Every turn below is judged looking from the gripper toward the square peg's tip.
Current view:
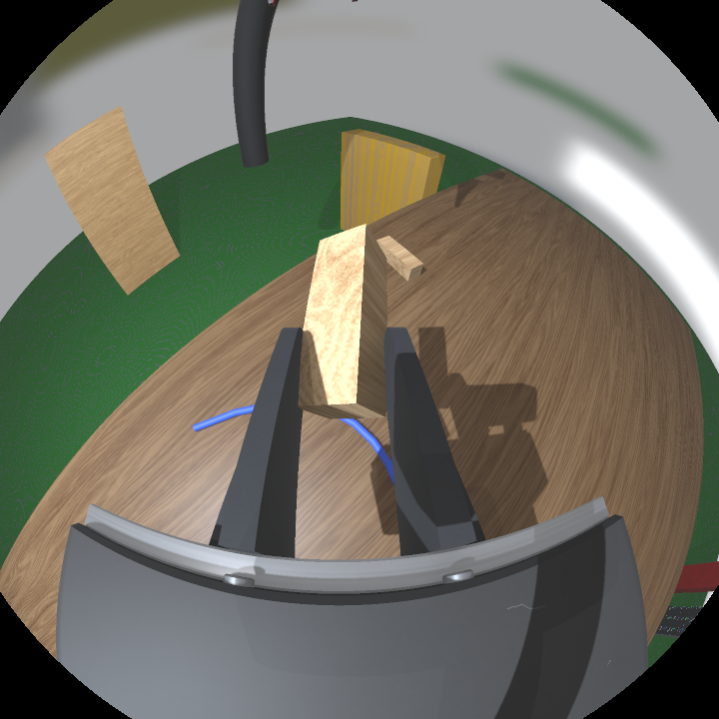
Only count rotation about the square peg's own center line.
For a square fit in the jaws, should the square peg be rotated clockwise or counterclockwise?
clockwise
